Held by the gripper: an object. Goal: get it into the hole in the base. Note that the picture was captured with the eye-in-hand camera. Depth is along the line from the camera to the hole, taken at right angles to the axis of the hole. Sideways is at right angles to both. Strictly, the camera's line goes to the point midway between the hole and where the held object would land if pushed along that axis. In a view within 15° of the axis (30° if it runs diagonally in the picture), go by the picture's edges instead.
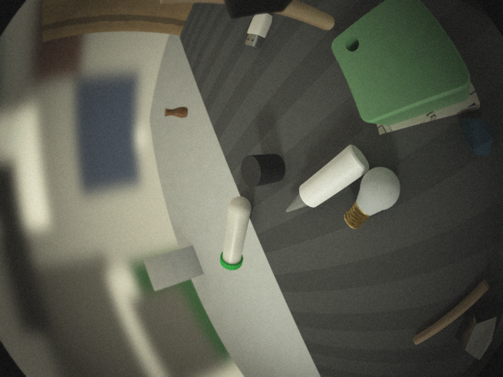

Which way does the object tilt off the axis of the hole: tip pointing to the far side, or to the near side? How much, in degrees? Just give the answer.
far side, 8°
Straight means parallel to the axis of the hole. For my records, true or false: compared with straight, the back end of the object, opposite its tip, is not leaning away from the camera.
True
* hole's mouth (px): x=352, y=44
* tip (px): x=327, y=22
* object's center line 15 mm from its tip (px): x=302, y=11
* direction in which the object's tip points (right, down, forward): [0.85, -0.31, 0.43]
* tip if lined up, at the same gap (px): x=328, y=31
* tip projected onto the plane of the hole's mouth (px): x=350, y=35
